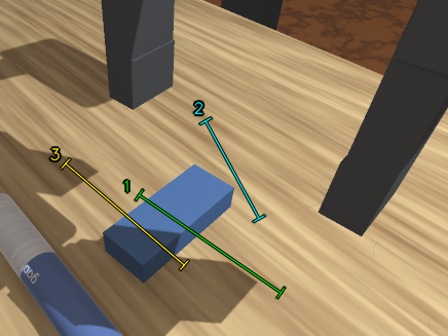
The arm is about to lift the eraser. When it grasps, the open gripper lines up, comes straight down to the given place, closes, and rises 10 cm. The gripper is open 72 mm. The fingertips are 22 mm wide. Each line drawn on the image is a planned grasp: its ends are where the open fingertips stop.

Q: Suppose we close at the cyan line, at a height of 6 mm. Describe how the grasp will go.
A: A finger catches its edge, and pushes it aside.
